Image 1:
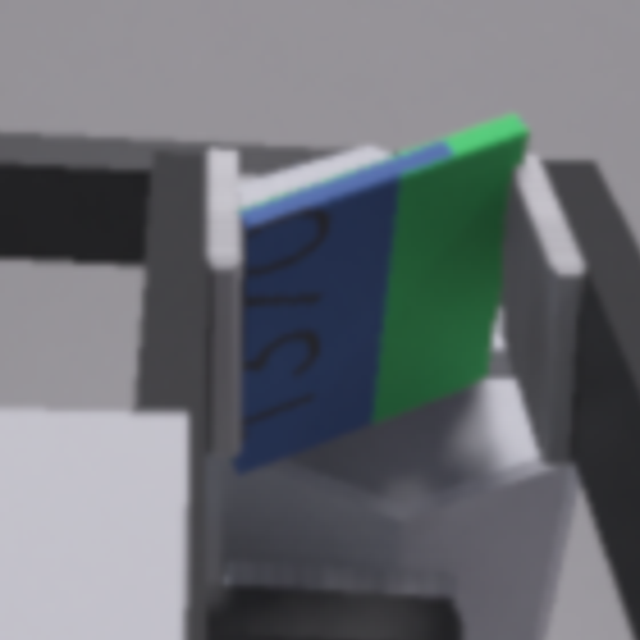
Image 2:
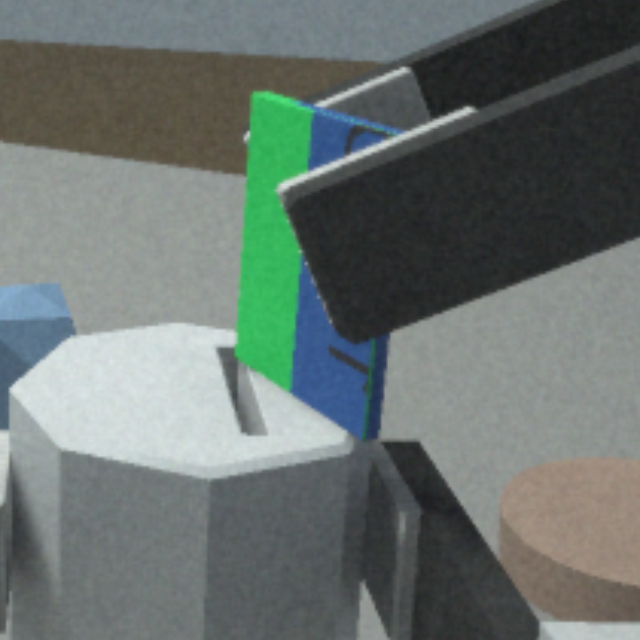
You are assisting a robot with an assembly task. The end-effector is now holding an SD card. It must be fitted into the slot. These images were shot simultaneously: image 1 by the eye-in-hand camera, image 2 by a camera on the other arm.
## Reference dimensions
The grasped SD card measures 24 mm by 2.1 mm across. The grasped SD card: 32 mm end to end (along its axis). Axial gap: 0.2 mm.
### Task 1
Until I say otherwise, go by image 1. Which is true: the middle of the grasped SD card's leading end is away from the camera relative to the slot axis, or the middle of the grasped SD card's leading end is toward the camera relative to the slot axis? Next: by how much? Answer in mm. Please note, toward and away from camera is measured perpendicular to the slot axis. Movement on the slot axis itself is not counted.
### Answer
7 mm toward
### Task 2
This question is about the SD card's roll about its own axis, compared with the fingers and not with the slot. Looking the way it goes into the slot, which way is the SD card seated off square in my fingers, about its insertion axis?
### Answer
Counterclockwise
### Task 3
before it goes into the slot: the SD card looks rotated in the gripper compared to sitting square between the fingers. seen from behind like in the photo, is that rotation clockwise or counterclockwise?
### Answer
counterclockwise
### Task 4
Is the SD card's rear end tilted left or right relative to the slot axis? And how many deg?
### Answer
1° right
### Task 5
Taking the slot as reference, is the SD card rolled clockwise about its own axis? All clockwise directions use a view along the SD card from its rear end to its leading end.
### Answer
no
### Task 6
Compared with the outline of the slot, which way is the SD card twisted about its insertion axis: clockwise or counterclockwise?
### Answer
It's twisted counterclockwise.
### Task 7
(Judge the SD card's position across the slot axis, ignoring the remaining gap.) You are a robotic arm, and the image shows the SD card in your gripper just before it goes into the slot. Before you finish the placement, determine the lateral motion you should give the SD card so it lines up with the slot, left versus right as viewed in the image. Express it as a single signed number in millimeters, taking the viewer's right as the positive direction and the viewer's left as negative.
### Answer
+2 mm
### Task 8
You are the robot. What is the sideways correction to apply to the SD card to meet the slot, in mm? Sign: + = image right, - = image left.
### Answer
+2 mm
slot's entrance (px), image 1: (389, 360)
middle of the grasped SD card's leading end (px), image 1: (359, 418)
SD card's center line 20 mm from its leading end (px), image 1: (375, 270)
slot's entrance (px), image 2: (241, 385)
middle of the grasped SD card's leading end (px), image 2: (301, 395)
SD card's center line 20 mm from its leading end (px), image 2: (315, 222)
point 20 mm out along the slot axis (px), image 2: (249, 216)
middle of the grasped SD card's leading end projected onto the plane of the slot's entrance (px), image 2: (301, 397)
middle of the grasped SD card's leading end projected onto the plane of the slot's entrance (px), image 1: (359, 419)
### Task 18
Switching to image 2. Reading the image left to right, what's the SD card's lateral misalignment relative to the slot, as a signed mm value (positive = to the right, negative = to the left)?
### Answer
+7 mm
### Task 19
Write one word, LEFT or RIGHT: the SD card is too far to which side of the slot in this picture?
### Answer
RIGHT
